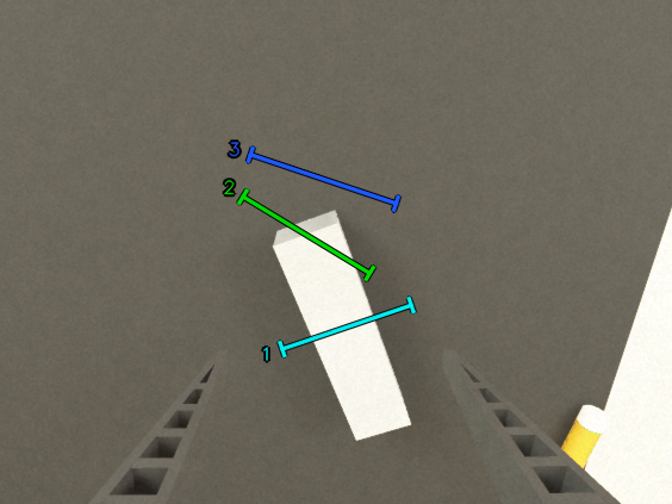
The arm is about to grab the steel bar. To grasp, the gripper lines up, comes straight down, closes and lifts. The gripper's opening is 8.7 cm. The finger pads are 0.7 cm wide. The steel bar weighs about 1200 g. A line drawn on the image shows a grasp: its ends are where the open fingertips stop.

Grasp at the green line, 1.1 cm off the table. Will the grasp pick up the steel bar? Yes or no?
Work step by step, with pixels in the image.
Open fingertips: (243, 196) and (369, 273)
Way in: clear.
The fingers overlap it by 1.9 cm from their tips.
They meet a corner or a slope.
That's too steep for friction to hold.
Answer: No
